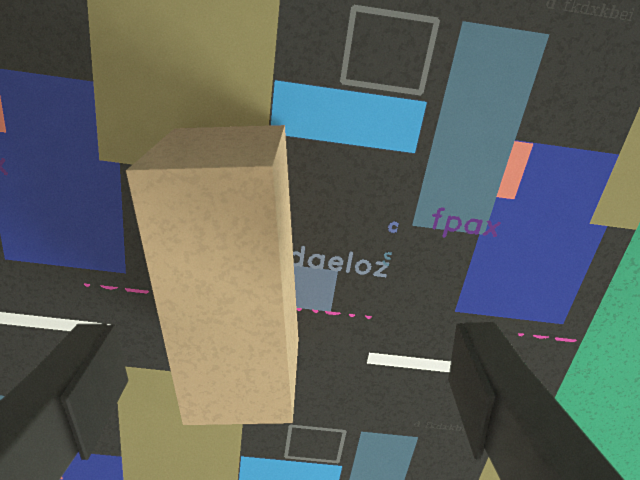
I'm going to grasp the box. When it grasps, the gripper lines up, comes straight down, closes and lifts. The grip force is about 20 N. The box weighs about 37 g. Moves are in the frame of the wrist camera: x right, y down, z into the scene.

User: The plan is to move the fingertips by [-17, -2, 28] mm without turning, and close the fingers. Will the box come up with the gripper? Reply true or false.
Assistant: true
